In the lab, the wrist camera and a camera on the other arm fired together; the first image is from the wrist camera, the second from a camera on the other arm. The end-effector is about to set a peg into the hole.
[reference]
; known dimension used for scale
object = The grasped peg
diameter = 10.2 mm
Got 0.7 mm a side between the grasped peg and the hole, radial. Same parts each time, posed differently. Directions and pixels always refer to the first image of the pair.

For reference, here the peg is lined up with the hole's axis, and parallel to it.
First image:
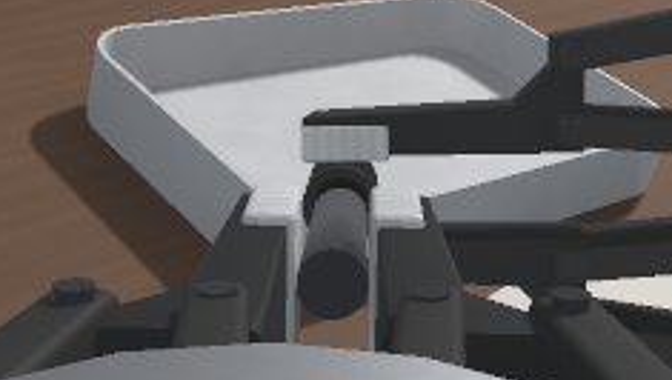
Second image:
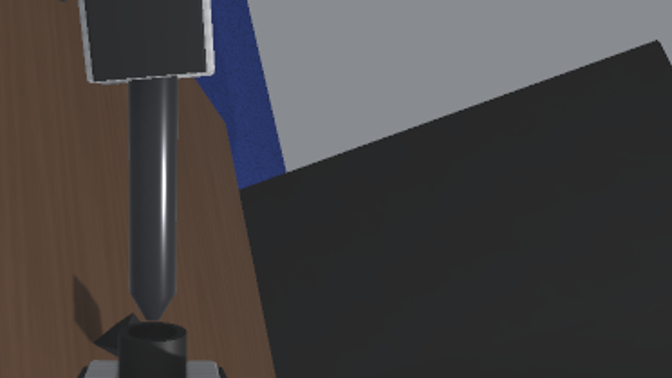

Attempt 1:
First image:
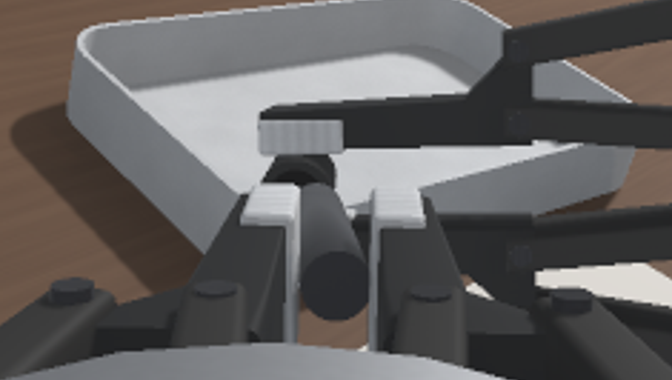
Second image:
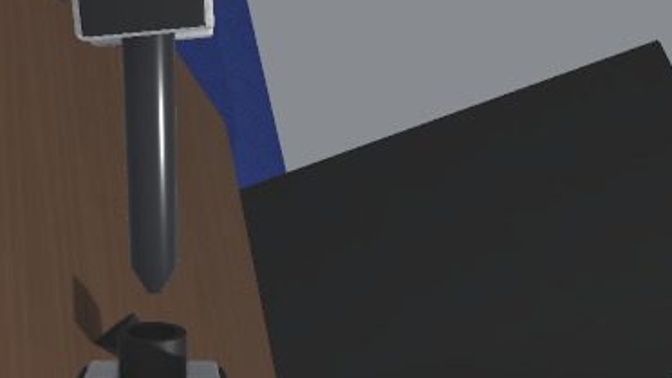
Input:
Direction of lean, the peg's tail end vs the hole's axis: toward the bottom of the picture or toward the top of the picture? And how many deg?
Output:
1° down

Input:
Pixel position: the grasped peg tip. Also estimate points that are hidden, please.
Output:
(314, 204)

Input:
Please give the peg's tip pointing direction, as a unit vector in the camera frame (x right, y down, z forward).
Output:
[-0.12, -0.10, 0.99]

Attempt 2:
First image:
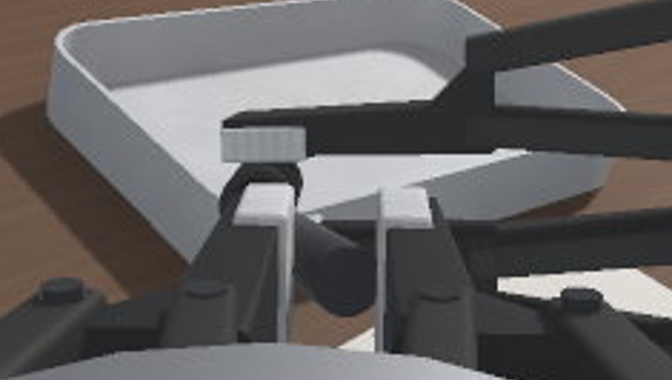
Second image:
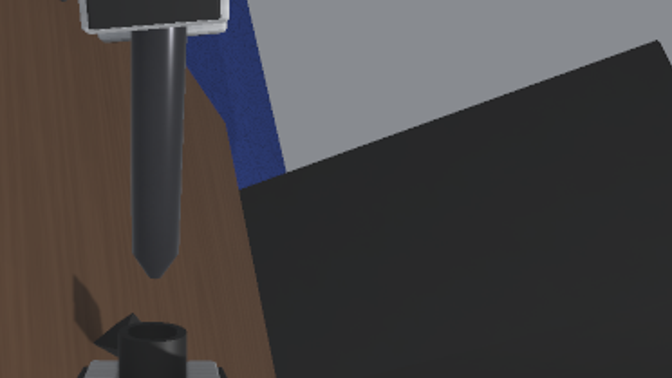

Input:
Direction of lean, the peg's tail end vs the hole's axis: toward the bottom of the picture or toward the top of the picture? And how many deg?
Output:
1° up

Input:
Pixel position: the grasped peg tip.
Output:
(250, 215)

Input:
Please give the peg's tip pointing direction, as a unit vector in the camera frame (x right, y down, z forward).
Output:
[-0.33, -0.06, 0.94]

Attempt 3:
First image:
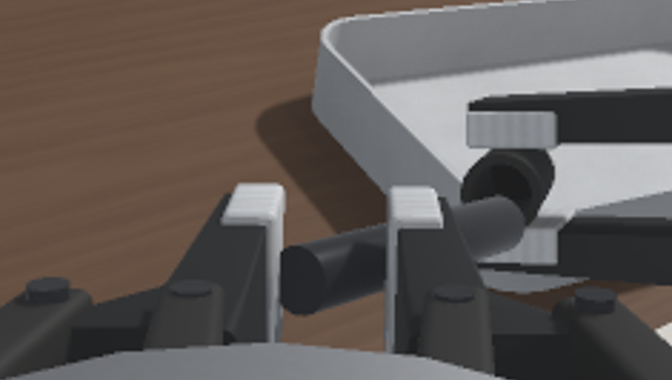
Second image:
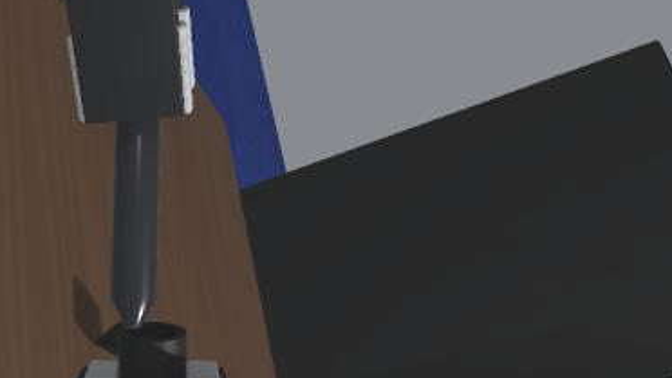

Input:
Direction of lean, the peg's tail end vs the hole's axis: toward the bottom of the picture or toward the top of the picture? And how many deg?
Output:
0°

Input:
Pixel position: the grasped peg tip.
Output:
(516, 219)

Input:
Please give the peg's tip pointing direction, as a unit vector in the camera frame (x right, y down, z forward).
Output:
[0.57, -0.06, 0.82]

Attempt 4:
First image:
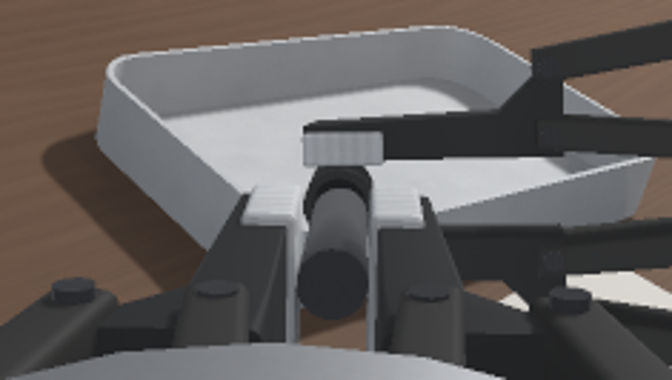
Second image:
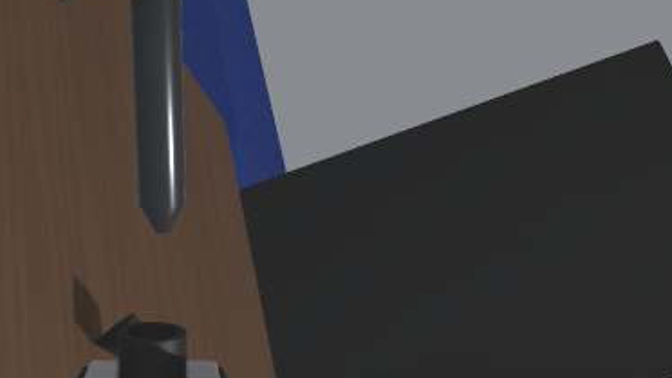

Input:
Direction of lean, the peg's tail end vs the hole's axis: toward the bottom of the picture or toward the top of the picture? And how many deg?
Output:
2° down

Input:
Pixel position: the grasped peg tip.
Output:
(340, 209)

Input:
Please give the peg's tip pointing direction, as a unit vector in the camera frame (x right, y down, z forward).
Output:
[-0.03, -0.08, 1.00]
